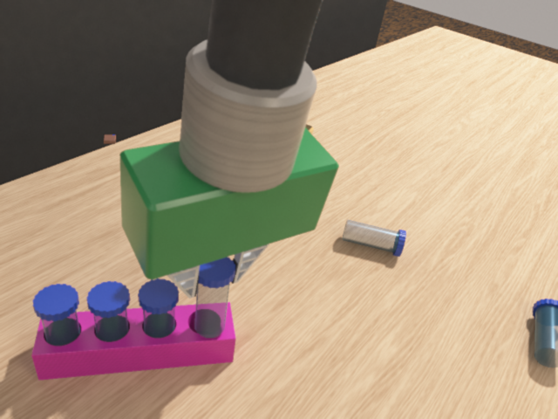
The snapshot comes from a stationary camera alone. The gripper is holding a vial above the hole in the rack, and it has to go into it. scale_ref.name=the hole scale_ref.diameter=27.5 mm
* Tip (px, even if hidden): (209, 326)
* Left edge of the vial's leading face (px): (196, 326)
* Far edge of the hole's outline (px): (205, 308)
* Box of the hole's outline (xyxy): [188, 308, 221, 334]
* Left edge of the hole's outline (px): (188, 320)
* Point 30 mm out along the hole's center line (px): (206, 296)
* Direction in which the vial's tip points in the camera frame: [-0.14, 0.80, 0.58]
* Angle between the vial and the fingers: 9 degrees
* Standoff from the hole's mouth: 2.2 mm
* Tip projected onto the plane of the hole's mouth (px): (209, 328)
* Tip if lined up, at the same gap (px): (204, 319)
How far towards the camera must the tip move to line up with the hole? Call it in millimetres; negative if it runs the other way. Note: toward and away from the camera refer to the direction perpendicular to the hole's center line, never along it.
-7.2
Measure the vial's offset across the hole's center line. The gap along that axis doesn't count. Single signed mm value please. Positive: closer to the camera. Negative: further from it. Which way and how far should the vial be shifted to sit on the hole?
-7.2
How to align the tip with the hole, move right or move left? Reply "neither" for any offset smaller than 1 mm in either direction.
Left
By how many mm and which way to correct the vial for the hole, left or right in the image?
4.5 mm left
